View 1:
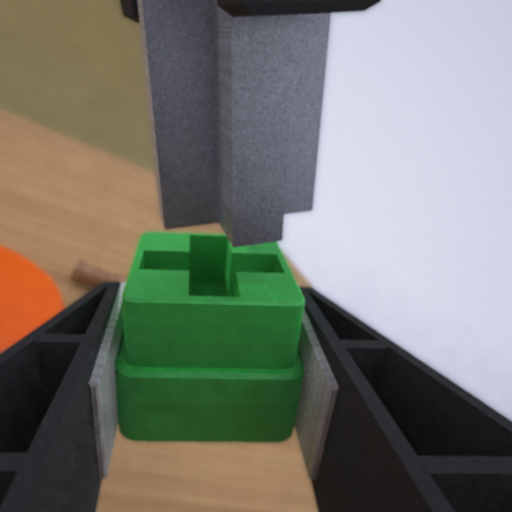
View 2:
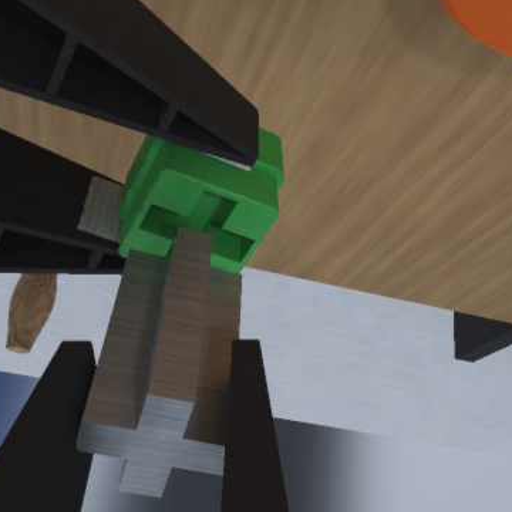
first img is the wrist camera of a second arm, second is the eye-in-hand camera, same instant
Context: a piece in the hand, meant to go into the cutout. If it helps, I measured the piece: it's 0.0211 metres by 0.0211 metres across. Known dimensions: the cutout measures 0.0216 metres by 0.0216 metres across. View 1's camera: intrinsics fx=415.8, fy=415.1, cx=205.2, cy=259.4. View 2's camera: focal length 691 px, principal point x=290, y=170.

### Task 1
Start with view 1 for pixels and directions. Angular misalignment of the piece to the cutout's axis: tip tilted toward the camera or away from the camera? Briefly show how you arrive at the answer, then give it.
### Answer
If it were straight, the piece would be seen about 72° from end-on
It's seen about 67° from end-on
Its back end leans 72 - 67 = 5° toward the camera, so its tip points away from the camera
Answer: away
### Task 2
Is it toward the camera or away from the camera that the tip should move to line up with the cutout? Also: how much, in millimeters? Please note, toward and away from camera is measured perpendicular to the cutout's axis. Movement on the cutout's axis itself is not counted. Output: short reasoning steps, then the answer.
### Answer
View 1: tip at x=234, y=211, cutout at x=211, y=261
View 2: tip at x=182, y=274, cutout at x=197, y=234
Let g be the gap along the axis, d the offset away from view 1's camera, and s the offset to the right in view 1
s ≈ 3.0 mm
In view 1 it looks 7.3 mm out along the axis: 0.9 g + 0.43 d - 0.01 s = 7.3
In view 2 it looks -2.2 mm across the axis (right is positive): 0.9 d - 0.44 s = -2.2
Solving: g = 8.6 mm, d = -1.0 mm
Answer: away, 1.0 mm
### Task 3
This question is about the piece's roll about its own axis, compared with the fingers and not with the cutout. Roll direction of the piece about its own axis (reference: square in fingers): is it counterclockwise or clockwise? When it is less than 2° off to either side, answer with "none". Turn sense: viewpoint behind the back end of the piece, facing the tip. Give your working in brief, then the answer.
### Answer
Across its tip, its midline runs from x=161, y=220 to x=303, y=203
Square in the fingers, that would run from x=167, y=229 to x=292, y=196
So it's rolled about 17° clockwise
Answer: clockwise
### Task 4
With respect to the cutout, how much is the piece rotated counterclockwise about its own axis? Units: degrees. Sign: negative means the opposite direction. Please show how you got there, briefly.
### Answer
Across its tip, its midline runs from x=161, y=220 to x=303, y=203
Matched to the cutout, that would run from x=161, y=215 to x=307, y=208
So it's rolled about 11° counterclockwise
Answer: 11
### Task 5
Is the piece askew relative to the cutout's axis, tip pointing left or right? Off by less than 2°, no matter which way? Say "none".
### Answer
right
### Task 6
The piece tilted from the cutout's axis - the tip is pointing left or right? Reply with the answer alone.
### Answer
right
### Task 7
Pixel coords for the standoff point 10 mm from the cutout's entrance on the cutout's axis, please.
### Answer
x=214, y=199
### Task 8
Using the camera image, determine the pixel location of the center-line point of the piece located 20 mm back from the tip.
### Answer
x=233, y=57
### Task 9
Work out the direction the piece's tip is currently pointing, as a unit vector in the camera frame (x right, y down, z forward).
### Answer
[0.04, 0.87, 0.50]
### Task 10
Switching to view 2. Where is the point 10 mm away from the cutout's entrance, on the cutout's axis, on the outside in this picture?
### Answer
x=195, y=272
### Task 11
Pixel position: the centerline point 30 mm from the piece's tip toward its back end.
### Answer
x=161, y=405
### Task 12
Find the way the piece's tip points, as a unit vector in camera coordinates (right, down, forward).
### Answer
[-0.03, -0.52, 0.86]
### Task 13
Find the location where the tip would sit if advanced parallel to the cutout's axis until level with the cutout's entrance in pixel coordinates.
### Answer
x=185, y=242
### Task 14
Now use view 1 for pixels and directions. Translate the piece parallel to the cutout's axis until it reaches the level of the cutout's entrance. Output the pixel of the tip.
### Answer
x=230, y=265
